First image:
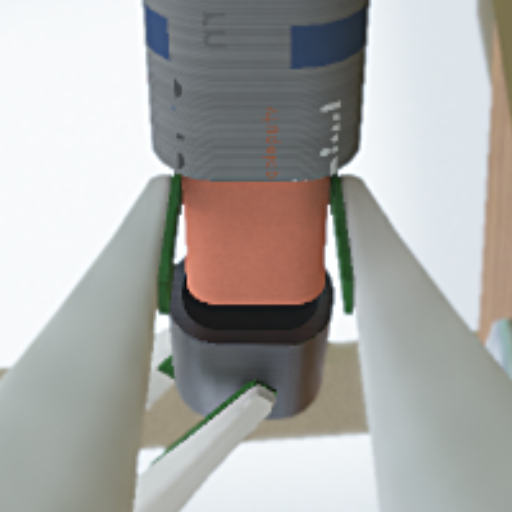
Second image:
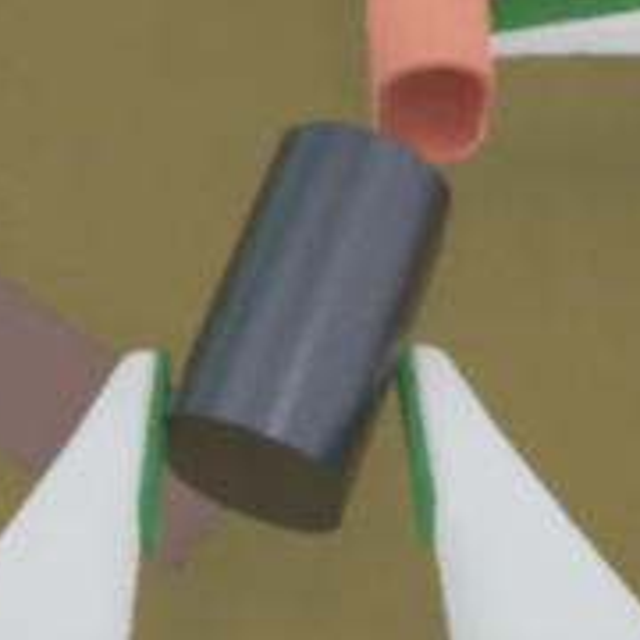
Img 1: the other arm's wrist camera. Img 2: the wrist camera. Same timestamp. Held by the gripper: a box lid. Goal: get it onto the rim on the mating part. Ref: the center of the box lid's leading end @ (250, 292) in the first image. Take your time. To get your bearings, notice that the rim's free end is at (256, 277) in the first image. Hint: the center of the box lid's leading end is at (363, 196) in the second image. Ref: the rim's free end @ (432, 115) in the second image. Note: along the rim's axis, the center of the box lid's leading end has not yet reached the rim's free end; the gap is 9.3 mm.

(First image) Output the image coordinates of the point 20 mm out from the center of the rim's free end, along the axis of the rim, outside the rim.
(256, 378)
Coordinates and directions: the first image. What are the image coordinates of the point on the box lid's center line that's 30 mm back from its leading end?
(248, 371)
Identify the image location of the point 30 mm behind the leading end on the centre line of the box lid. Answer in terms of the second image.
(253, 474)
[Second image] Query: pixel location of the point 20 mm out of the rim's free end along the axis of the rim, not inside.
(443, 299)
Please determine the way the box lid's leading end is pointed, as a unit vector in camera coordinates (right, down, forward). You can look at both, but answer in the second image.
[0.35, -0.87, 0.35]
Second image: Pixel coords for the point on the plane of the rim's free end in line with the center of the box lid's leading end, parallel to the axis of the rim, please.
(359, 112)
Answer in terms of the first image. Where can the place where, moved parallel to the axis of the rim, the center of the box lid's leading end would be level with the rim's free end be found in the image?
(250, 245)
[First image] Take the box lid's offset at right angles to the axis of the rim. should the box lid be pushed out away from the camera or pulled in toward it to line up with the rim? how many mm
pulled in toward the camera, 7 mm
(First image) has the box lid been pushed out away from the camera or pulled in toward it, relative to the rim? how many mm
pushed out away from the camera, 7 mm
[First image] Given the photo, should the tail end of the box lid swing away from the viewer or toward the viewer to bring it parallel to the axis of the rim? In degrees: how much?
toward, 21°
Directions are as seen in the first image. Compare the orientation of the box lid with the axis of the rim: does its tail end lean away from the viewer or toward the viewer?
away
